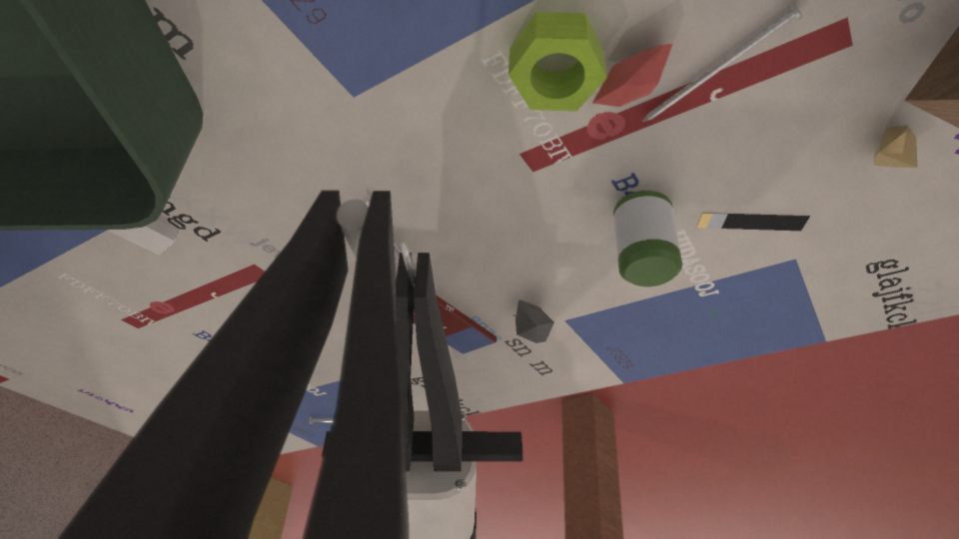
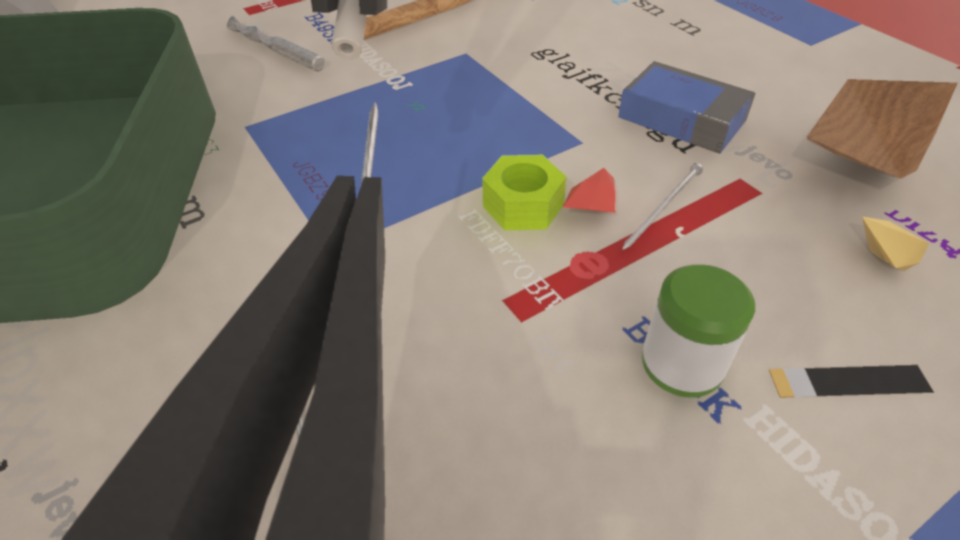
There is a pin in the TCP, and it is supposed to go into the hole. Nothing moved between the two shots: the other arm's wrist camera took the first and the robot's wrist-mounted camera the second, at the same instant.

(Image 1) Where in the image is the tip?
(402, 241)
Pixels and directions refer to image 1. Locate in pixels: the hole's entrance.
(368, 249)
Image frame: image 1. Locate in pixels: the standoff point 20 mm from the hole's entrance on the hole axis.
(377, 272)
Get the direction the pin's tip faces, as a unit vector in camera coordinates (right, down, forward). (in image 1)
[0.02, -0.31, -0.95]
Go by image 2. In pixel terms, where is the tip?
(375, 102)
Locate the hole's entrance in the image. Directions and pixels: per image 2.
(346, 49)
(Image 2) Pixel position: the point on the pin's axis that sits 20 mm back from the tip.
(367, 164)
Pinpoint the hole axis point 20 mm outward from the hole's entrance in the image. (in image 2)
(337, 109)
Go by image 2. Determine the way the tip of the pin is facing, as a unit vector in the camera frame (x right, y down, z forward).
[0.03, -0.91, 0.42]
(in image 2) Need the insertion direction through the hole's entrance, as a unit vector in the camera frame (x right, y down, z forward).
[0.03, -0.91, 0.42]
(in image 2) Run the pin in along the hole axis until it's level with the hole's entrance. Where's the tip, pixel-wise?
(379, 69)
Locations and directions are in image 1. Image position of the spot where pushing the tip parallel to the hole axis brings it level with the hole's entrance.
(399, 226)
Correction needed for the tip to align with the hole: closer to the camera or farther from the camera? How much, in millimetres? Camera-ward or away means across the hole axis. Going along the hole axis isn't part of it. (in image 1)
Closer, 4 mm
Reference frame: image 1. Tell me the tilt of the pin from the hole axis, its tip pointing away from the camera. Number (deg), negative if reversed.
0
